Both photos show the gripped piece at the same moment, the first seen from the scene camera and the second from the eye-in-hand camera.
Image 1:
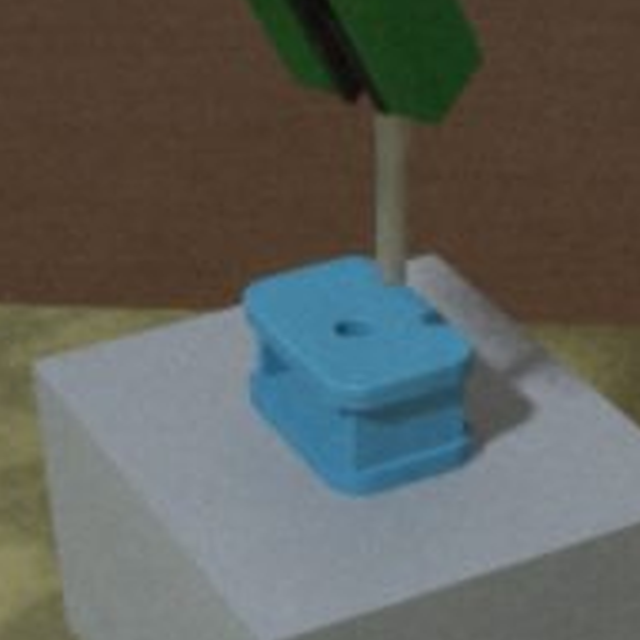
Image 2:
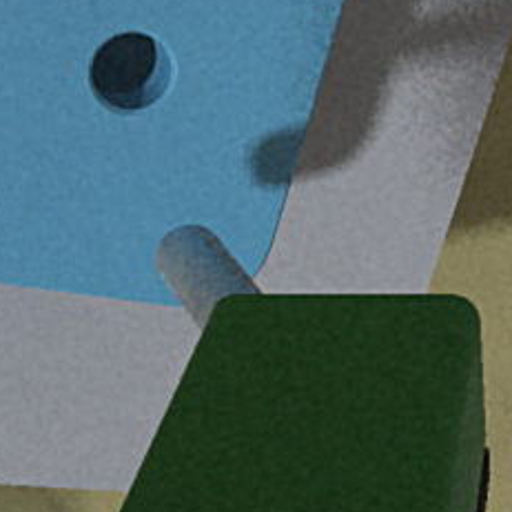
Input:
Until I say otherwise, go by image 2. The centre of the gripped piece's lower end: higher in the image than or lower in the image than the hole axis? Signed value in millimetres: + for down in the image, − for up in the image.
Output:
+10
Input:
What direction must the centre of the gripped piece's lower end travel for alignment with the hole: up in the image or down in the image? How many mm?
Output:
10 mm up
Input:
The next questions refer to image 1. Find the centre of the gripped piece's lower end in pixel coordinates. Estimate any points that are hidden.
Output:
[391, 279]
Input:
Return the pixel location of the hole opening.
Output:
[353, 326]
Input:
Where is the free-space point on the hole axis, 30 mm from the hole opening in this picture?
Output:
[348, 171]
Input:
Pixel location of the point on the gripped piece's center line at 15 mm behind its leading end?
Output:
[391, 200]
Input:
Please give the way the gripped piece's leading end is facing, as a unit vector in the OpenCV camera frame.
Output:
[0.00, 0.77, 0.64]
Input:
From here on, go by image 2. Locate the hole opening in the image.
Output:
[133, 73]
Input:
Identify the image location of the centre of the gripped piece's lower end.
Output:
[186, 252]
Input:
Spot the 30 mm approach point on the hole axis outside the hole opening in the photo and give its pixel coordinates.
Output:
[262, 207]
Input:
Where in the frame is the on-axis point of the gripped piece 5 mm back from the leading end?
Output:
[207, 279]
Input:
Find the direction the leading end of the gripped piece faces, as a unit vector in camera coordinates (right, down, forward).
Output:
[-0.50, -0.46, 0.73]
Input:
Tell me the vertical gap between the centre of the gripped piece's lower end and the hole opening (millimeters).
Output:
13
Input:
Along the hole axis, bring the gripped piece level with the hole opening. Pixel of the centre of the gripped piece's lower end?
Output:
[136, 191]
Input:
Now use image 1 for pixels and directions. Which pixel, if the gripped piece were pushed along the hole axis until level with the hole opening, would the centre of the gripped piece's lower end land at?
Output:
[393, 347]
